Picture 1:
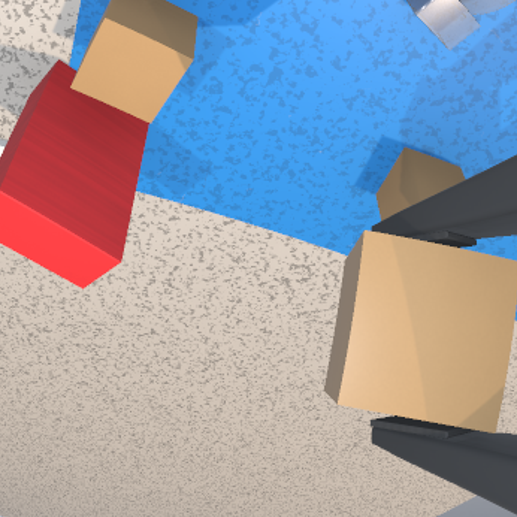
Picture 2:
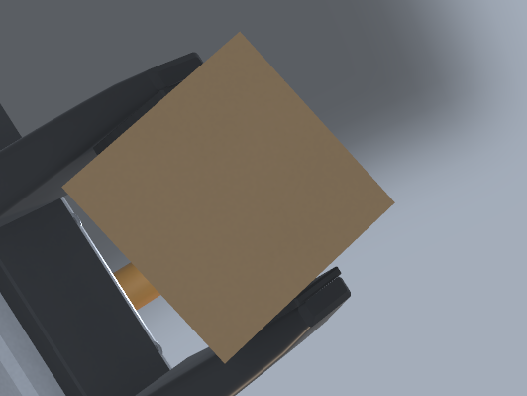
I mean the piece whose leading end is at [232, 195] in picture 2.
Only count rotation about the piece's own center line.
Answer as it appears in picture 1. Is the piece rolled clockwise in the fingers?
Yes
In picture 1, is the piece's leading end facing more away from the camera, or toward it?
Away
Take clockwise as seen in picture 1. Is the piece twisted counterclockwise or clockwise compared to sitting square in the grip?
Clockwise
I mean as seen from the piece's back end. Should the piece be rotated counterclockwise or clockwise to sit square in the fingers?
Counterclockwise
